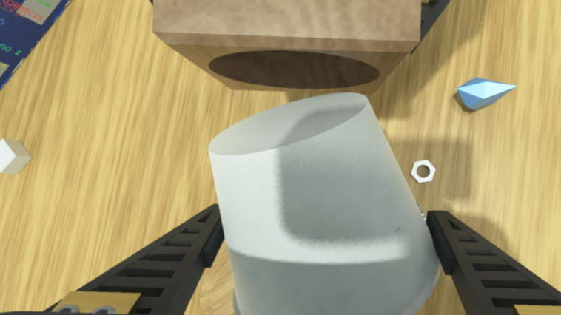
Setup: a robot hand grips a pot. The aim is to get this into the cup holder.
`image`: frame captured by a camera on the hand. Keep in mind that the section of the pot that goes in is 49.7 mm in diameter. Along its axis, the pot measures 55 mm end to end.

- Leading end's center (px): (288, 119)
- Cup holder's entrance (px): (296, 74)
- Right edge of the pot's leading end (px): (366, 96)
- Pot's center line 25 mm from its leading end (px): (311, 190)
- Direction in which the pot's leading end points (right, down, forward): [-0.26, -0.90, -0.35]
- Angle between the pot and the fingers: 89°
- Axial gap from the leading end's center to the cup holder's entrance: 16 mm
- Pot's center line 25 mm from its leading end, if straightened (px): (285, 201)
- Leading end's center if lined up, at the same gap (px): (294, 122)
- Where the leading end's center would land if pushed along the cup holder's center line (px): (289, 66)
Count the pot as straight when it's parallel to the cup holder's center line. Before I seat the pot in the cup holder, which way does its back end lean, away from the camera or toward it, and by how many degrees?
Away from the camera, by 20 degrees.
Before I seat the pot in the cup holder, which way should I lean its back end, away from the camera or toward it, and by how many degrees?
Toward the camera, by 20 degrees.
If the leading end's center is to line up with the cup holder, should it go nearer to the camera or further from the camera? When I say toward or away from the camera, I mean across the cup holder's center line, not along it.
Further
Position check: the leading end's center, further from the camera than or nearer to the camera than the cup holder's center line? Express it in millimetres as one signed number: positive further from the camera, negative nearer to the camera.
-10
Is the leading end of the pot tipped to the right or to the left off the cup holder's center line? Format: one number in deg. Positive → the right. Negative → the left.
-19
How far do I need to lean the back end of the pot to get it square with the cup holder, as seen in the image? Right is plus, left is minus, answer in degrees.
-19°
